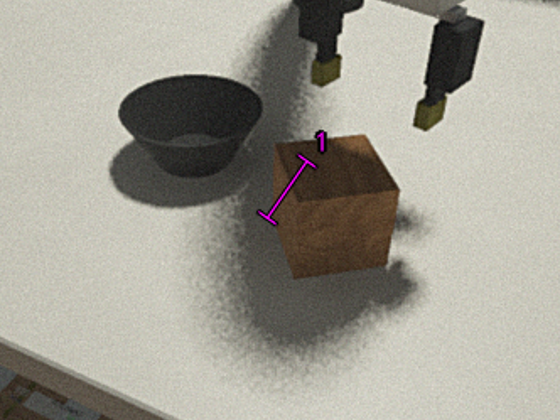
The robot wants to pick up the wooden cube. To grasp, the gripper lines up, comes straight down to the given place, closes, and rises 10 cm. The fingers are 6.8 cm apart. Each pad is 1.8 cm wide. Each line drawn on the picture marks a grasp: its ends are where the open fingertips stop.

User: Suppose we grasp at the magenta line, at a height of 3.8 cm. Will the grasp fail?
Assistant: Yes
